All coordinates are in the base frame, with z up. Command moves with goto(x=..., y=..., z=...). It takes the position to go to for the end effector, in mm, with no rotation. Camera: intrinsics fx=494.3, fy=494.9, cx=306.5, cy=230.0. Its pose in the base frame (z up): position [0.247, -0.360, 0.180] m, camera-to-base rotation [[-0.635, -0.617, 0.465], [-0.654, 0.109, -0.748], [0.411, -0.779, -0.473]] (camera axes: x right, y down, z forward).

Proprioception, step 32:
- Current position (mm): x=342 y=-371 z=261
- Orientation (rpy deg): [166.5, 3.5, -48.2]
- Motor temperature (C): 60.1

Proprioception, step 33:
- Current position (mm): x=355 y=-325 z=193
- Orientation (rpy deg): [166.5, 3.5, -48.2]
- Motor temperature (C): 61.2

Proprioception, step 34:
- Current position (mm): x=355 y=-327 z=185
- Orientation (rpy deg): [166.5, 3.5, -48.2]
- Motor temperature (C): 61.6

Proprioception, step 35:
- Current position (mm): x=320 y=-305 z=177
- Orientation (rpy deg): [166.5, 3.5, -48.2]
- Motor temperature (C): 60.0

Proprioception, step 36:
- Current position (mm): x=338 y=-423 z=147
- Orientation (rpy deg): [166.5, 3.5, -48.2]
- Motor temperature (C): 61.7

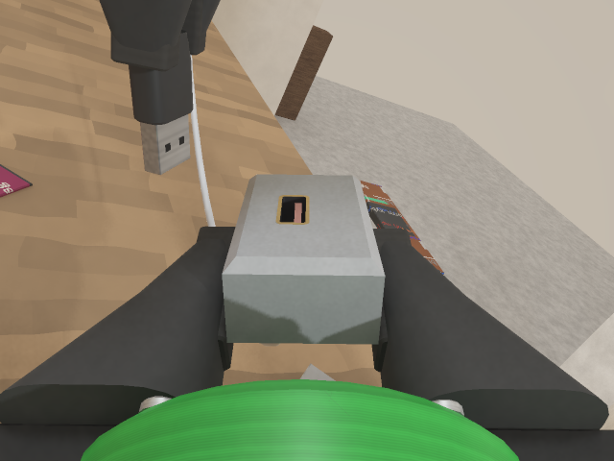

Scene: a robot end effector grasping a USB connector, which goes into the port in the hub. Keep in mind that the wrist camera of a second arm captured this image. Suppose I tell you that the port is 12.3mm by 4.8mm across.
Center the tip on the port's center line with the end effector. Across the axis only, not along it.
goto(x=302, y=-426, z=161)
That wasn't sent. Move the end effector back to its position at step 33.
goto(x=355, y=-325, z=193)
